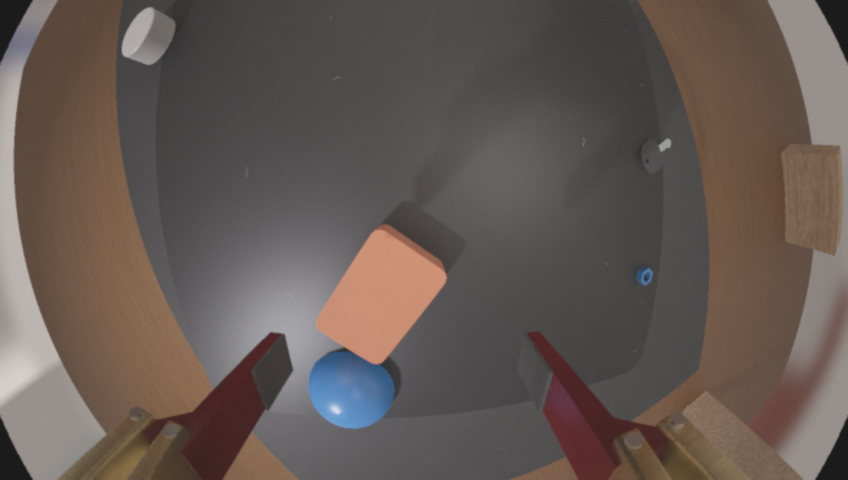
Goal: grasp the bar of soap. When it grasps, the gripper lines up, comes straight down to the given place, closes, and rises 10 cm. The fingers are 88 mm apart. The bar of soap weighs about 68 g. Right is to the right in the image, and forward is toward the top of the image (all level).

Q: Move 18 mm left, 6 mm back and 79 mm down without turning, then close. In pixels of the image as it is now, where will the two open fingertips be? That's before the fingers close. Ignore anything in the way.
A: (314, 293) and (450, 293)

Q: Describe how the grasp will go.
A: It's held firmly, and lifts cleanly.

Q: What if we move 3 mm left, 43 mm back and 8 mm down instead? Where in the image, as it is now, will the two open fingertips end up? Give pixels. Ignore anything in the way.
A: (308, 415) and (493, 417)

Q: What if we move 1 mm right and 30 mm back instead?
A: (307, 408) and (511, 408)

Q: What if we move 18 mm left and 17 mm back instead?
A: (260, 379) and (468, 390)

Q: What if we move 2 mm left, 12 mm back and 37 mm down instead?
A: (317, 334) and (489, 334)
